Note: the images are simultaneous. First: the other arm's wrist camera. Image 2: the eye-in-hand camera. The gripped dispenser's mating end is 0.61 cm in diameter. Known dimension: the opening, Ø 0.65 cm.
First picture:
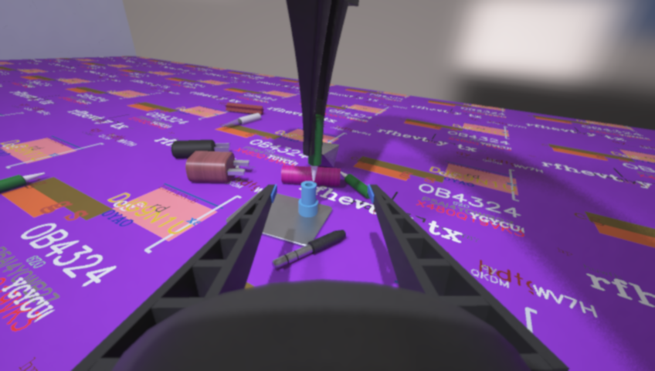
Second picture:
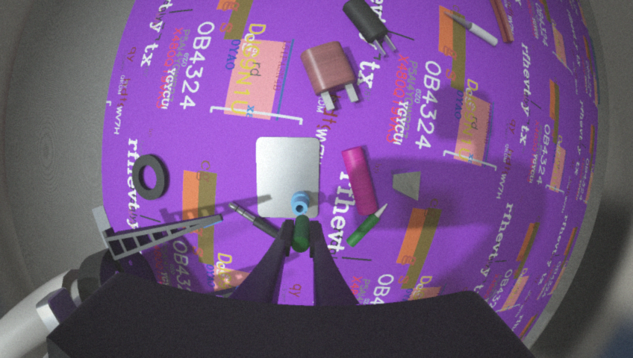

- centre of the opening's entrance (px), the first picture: [308, 184]
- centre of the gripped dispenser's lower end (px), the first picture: [313, 180]
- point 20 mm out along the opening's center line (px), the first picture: [309, 162]
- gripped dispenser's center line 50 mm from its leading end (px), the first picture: [316, 121]
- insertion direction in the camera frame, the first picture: [-0.05, 0.87, 0.48]
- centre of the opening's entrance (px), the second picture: [299, 208]
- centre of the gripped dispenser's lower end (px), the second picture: [303, 213]
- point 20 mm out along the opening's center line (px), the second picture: [299, 217]
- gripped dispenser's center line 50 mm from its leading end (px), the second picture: [300, 242]
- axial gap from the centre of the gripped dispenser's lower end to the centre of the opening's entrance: 3.0 mm
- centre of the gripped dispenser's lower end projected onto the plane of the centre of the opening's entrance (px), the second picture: [303, 212]
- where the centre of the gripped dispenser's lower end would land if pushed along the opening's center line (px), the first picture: [313, 183]
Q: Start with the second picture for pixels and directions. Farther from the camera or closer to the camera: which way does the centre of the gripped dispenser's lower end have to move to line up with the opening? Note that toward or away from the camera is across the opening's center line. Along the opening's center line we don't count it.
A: closer
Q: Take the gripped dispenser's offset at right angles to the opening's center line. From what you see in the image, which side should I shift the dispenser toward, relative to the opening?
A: The left
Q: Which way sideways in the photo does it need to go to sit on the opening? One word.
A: left
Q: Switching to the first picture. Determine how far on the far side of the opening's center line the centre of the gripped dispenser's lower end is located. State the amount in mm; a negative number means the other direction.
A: 1.5
